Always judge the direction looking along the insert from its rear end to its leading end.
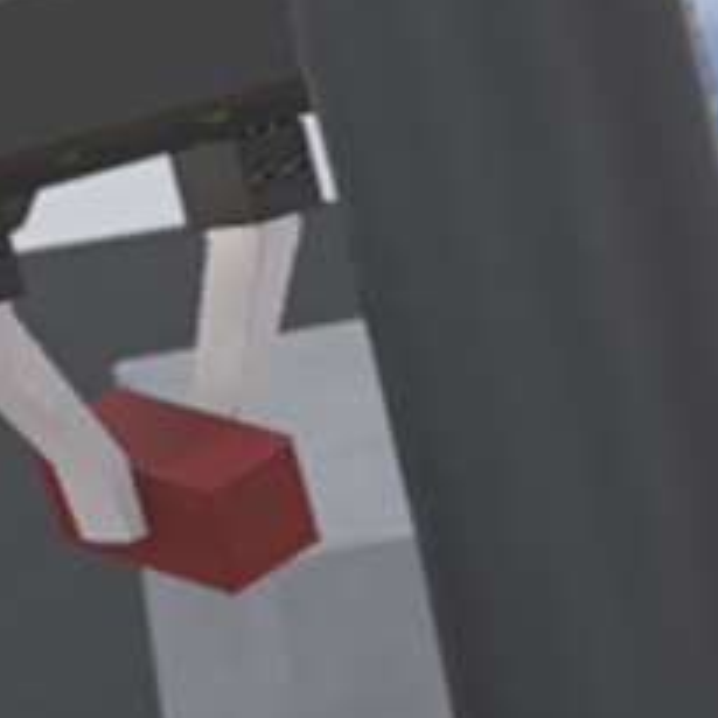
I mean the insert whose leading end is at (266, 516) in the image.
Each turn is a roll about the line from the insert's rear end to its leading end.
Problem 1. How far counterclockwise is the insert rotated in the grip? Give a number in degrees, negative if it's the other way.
-10
